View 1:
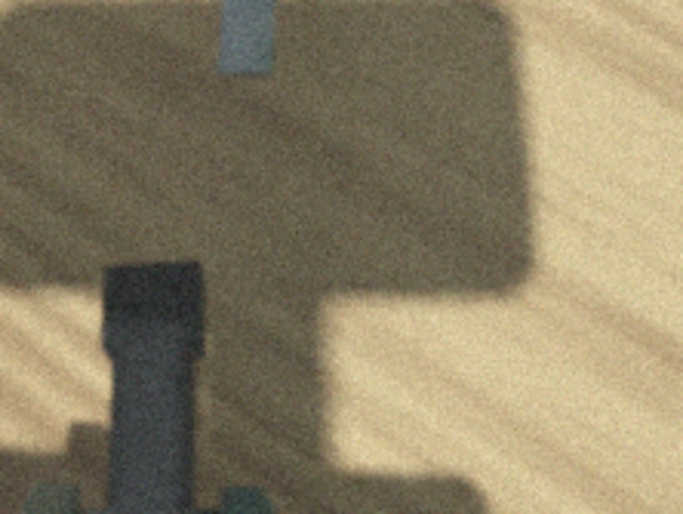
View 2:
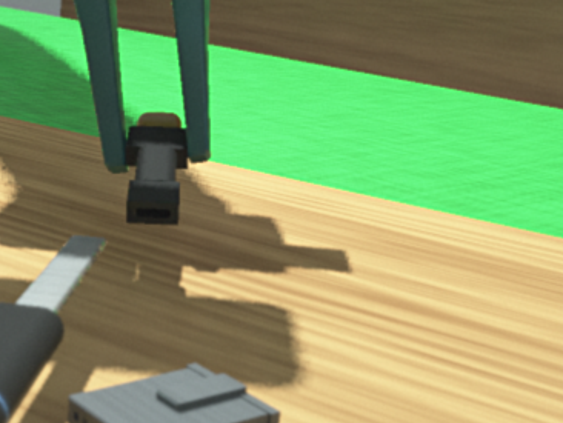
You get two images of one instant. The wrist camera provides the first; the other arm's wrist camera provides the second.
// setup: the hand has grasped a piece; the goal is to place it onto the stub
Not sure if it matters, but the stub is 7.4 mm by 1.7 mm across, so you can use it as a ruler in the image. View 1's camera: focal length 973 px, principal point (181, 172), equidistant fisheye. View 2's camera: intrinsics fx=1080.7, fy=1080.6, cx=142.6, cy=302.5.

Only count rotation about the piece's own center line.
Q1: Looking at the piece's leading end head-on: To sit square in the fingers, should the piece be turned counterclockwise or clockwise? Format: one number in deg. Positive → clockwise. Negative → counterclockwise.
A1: -11
